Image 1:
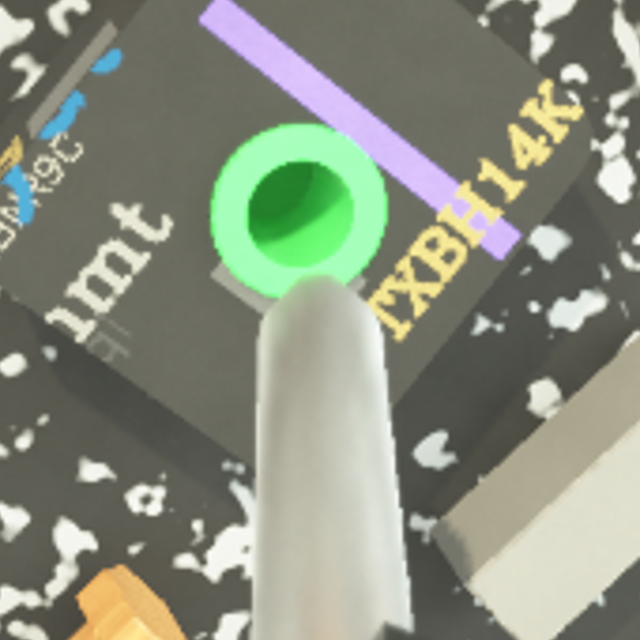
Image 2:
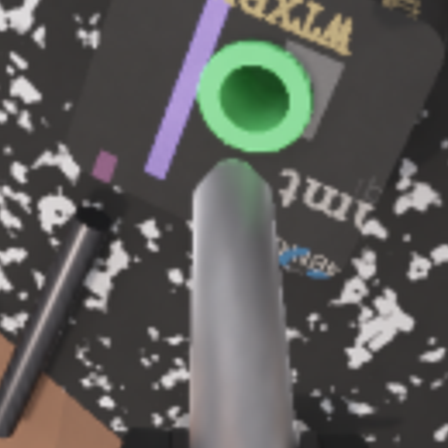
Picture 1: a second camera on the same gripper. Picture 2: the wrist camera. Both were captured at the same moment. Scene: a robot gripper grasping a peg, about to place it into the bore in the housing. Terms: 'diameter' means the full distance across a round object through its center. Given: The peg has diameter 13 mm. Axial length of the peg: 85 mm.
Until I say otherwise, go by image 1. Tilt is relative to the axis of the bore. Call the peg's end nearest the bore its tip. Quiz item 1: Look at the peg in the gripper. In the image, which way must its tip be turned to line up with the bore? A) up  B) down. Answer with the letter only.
B
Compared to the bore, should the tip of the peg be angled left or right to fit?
Left.
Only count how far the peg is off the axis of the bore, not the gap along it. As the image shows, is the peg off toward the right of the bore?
No
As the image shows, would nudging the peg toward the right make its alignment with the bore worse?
No
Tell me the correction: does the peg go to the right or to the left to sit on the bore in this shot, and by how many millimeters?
To the right, 4.2 millimeters
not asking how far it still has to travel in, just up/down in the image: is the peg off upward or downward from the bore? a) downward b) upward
a
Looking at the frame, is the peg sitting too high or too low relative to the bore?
Too low
